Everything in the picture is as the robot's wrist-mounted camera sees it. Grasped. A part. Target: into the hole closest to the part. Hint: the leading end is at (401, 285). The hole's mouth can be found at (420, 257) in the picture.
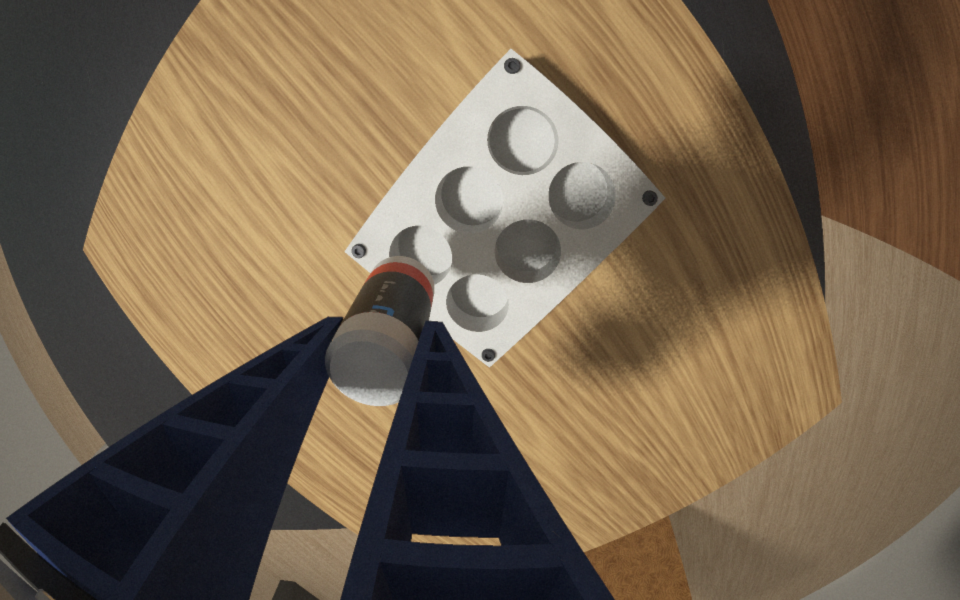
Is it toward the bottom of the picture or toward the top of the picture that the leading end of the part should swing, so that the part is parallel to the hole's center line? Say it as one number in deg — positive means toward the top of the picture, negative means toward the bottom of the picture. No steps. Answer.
-3
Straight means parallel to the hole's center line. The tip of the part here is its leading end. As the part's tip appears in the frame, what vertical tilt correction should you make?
Tip tilted down
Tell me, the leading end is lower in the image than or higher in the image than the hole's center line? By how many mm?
0.7 mm higher
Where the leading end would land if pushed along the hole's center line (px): (422, 255)
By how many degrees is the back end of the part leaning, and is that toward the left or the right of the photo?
5°, toward the right.
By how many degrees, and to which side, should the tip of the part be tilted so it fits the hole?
5° to the right
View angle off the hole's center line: 22°
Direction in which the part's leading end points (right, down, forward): [-0.01, -0.46, 0.89]
